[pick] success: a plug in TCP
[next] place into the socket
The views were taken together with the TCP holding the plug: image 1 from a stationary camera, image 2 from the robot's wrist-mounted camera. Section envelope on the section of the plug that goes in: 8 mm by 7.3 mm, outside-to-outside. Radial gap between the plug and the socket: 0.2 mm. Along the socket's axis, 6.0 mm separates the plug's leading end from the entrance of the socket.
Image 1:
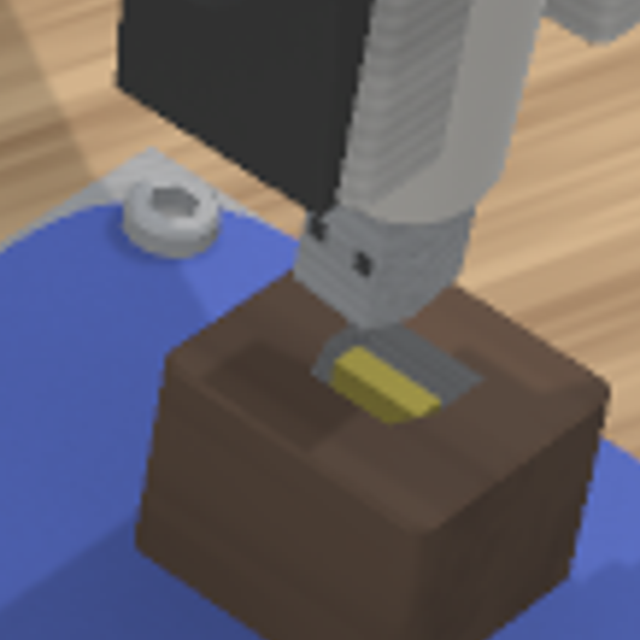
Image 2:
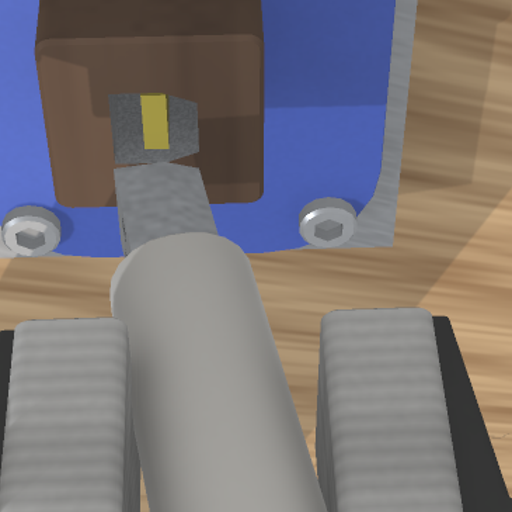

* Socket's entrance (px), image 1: (389, 370)
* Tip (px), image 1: (367, 272)
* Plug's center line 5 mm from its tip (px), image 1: (379, 219)
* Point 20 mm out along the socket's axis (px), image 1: (442, 108)
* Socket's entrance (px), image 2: (154, 128)
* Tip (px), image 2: (158, 198)
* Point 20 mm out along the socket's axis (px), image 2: (152, 300)
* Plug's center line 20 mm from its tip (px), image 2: (198, 356)
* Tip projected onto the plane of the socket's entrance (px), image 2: (159, 150)
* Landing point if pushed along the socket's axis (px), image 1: (352, 349)
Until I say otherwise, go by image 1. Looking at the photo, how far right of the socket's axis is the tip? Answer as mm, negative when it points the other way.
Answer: -2
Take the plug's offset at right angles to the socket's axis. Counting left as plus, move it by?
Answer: -2 mm
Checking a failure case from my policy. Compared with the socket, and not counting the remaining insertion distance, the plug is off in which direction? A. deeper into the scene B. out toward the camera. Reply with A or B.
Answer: A
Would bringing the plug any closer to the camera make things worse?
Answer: No
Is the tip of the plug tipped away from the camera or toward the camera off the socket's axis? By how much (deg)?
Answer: Away, 12 degrees
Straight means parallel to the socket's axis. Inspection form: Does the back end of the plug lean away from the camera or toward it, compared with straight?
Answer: The back end leans 12° toward the camera.
